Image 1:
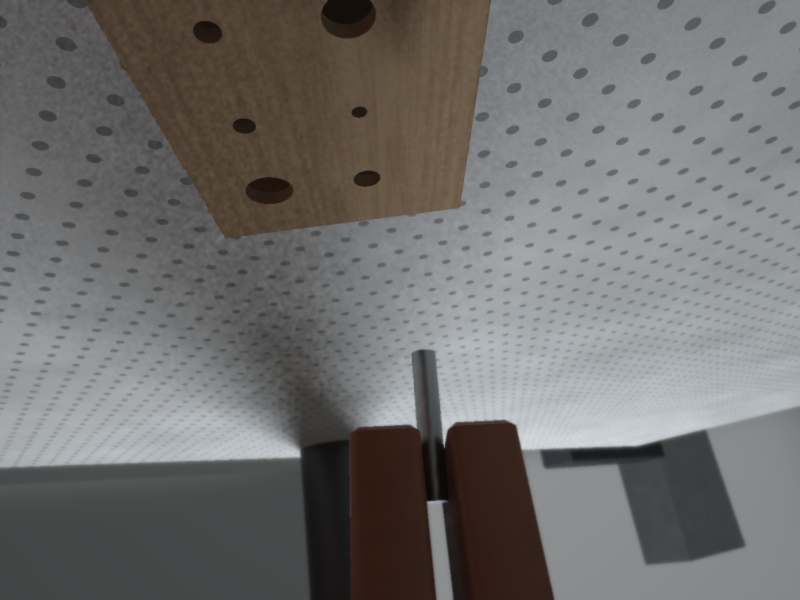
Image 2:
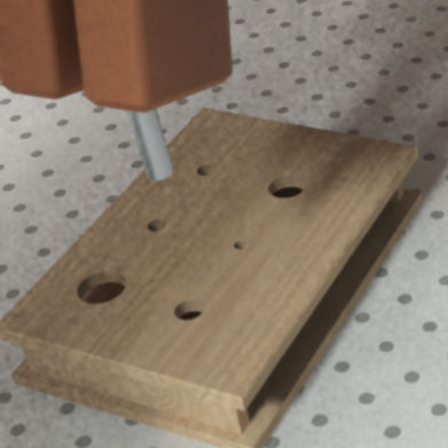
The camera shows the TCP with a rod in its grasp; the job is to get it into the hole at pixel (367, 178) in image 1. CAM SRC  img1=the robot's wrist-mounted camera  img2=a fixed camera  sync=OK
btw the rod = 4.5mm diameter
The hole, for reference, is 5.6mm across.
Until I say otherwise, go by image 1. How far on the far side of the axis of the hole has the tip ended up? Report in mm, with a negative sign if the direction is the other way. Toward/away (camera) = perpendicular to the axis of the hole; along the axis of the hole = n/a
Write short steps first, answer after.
Image 1: tip at (423, 353), hole at (367, 178)
Image 2: tip at (160, 172), hole at (189, 309)
Let g be the gap along the axis, d the offset away from image 1's camera, and s the offset to the right in image 1
s ≈ 5.8 mm
In image 1 it looks 33.4 mm out along the axis: 0.82 g + 0.57 d - 0.02 s = 33.4
In image 2 it looks 22.6 mm out along the axis: 0.76 g - 0.51 d - 0.41 s = 22.6
Solving: g = 36.8 mm, d = 5.9 mm
Answer: +5.9
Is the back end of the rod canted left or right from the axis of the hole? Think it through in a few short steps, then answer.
Tip at (423, 353)
20 mm back along its center line: (432, 461)
If it were straight, that would be at (441, 461)
The difference has a component of 8.9 px left
At about 5.7 px/mm, that's 8.9 / 5.7 = 1.6 mm
Its back end leans asin(1.6 / 20) = 5° that way, so its tip points right
Answer: left
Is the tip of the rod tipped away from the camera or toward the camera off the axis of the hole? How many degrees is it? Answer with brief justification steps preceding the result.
If it were straight, the rod would be seen about 73° from end-on
It's seen about 71° from end-on
Its back end leans 73 - 71 = 2° toward the camera, so its tip points away from the camera
Answer: 2° away
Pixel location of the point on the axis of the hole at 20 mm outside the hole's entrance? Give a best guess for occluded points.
(379, 265)
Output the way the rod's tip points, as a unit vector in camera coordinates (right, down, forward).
[-0.06, -0.91, 0.42]
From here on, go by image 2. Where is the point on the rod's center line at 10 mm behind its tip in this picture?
(144, 119)
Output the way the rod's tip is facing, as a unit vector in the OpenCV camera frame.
[0.15, 0.79, 0.59]
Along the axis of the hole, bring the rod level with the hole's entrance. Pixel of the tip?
(202, 336)
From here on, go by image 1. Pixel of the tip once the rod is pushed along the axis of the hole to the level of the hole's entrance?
(396, 189)
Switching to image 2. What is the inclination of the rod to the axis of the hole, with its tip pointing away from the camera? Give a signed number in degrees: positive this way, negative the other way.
-4
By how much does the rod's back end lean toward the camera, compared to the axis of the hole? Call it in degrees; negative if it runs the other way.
-4
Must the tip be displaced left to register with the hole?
yes
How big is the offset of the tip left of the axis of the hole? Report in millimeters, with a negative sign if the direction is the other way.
-1.1
